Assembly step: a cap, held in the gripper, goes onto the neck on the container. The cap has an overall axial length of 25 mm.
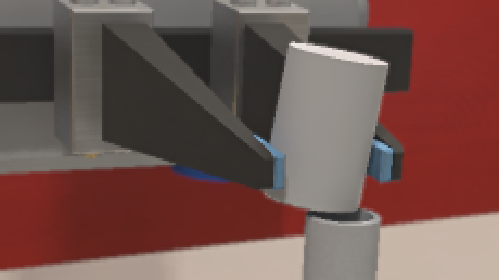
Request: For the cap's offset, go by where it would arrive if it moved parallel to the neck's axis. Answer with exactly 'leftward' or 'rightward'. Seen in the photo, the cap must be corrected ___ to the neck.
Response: rightward
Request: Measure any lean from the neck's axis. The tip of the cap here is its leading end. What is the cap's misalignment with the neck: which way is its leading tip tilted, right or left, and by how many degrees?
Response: Left, 8 degrees
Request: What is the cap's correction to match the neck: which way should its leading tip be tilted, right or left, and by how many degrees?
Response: Right, 8 degrees
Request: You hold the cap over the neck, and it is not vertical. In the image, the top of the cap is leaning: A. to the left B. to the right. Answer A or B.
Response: B
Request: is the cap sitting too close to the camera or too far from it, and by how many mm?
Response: too far from the camera, 4.4 mm
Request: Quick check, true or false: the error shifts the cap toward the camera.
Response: False
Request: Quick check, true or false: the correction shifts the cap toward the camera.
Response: True
